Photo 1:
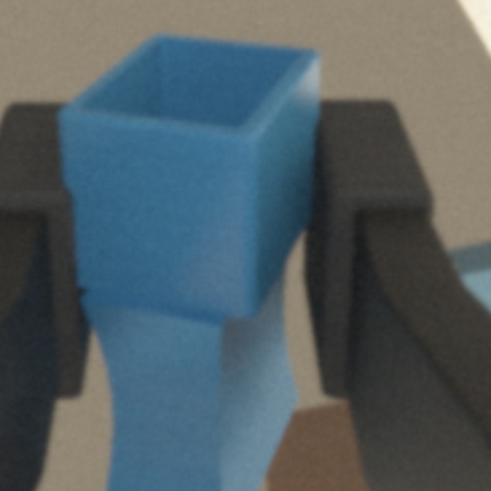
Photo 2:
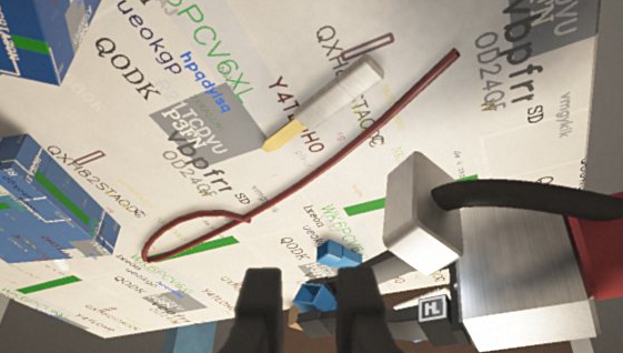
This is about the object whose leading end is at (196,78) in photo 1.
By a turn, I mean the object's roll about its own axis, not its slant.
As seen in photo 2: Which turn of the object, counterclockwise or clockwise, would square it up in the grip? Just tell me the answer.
Counterclockwise
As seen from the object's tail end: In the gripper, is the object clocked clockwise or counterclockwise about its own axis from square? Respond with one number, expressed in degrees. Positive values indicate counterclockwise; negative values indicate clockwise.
20
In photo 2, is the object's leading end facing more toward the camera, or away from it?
Toward
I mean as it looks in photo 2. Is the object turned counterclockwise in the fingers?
No
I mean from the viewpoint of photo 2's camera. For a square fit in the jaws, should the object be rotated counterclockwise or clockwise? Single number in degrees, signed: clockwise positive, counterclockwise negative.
-20
